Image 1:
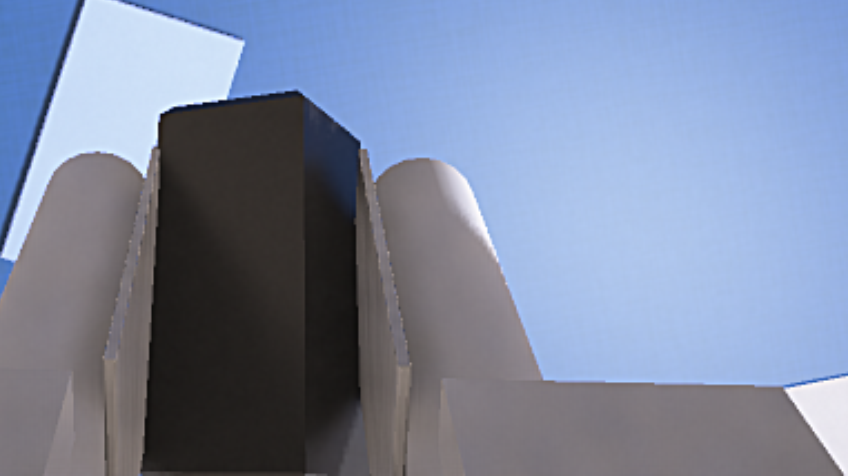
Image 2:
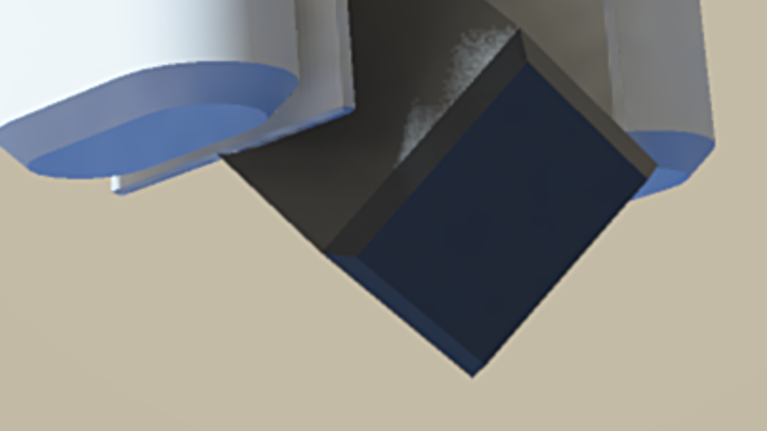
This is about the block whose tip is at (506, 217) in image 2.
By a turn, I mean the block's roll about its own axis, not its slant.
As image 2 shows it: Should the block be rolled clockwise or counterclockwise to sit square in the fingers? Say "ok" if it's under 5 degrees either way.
Counterclockwise

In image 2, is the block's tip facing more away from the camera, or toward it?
Toward

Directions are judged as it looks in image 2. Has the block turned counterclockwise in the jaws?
No
